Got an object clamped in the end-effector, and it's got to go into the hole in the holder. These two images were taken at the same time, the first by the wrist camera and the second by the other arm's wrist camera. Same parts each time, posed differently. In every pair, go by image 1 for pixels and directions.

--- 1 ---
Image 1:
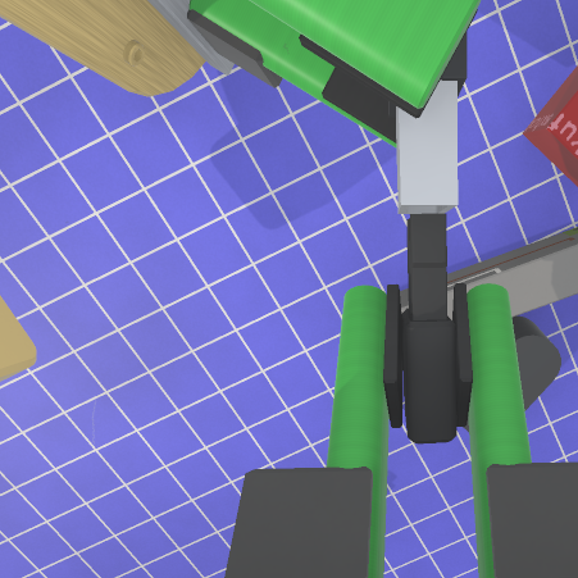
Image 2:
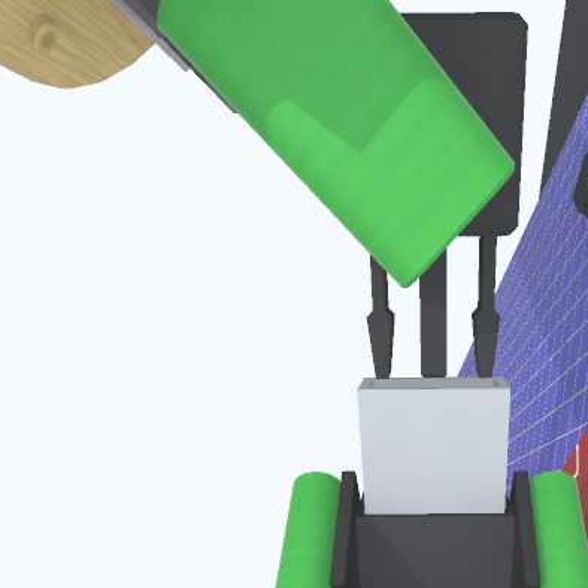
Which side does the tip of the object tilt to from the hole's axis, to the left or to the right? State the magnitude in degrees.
0°
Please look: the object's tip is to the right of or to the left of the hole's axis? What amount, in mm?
0.0 mm
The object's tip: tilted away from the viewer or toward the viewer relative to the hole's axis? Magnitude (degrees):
0°

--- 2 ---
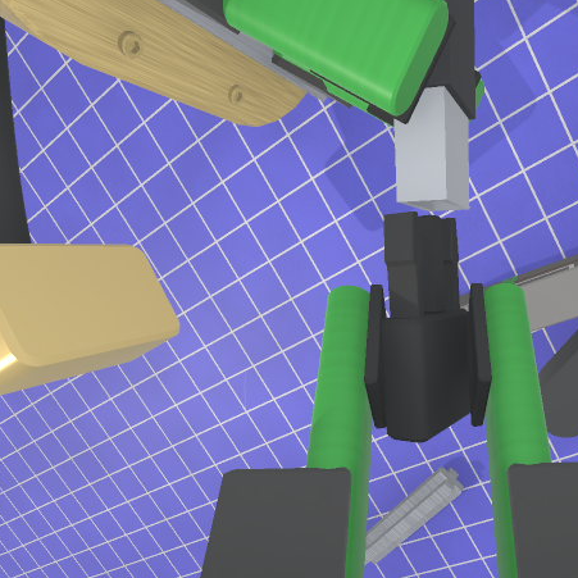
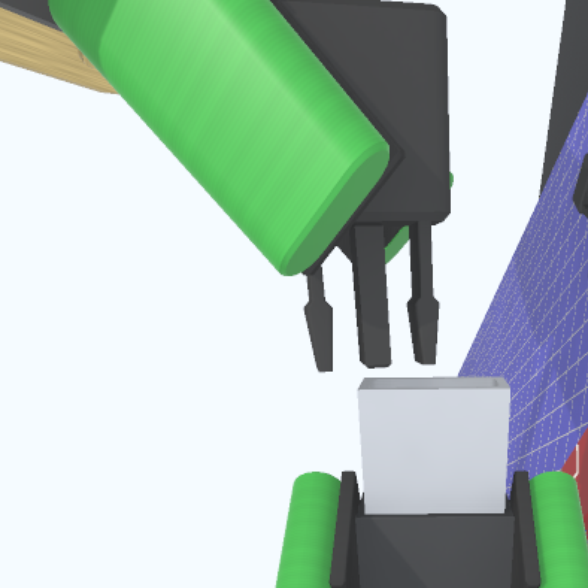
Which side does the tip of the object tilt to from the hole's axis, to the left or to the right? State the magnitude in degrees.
left, 2°
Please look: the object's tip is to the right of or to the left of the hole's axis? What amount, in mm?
left, 3.1 mm
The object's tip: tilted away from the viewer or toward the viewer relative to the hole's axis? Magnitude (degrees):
away, 2°
